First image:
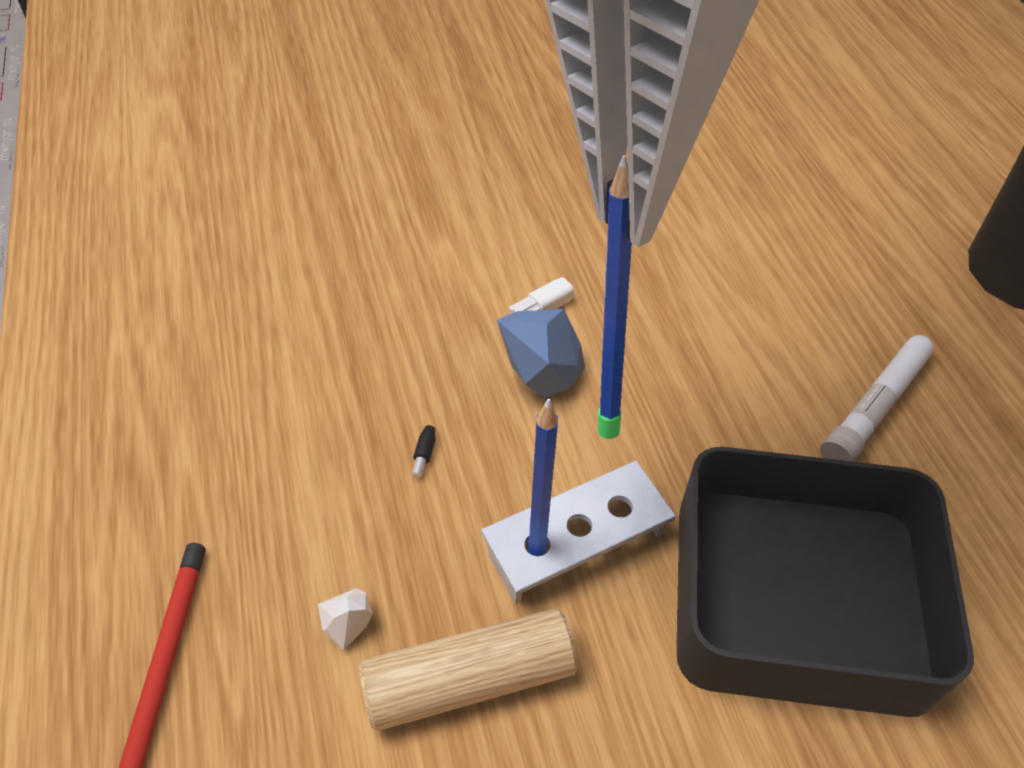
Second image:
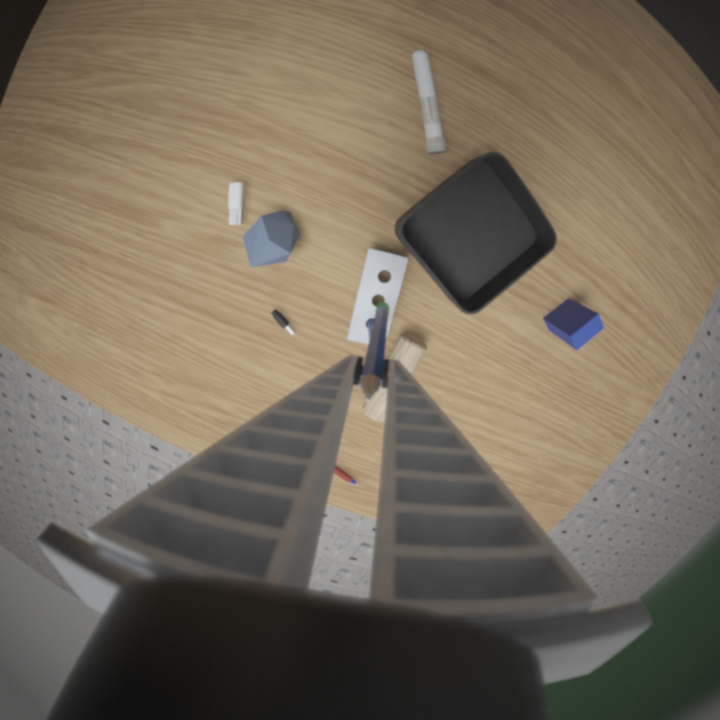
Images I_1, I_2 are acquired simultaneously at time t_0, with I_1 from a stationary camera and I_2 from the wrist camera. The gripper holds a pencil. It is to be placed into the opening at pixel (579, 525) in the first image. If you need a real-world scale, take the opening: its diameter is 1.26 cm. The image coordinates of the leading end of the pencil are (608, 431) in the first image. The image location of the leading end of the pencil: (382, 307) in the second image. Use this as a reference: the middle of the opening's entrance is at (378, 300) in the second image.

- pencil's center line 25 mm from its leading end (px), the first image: (610, 392)
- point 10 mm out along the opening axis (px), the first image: (580, 514)
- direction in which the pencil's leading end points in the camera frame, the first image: [0.04, 0.68, 0.73]
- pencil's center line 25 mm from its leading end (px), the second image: (381, 317)
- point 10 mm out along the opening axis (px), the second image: (378, 303)
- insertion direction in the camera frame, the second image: [-0.03, -0.40, 0.92]
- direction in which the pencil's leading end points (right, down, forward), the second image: [0.07, -0.38, 0.92]
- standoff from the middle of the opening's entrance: 67 mm
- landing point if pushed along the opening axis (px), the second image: (377, 288)
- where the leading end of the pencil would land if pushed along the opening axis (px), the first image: (595, 511)
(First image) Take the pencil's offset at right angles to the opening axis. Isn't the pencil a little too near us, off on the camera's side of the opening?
No
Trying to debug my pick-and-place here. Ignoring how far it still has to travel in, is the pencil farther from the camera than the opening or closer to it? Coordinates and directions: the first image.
Farther
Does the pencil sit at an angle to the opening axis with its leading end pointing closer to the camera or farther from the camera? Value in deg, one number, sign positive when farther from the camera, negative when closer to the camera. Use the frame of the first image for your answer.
-5
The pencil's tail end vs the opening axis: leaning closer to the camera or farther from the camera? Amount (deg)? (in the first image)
5 degrees farther
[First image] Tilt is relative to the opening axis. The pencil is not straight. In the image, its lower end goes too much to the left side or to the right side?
right
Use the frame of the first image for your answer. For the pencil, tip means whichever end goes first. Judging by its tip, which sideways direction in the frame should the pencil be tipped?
Left
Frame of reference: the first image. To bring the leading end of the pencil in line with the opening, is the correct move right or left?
left
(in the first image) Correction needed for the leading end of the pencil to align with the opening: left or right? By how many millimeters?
6 mm left
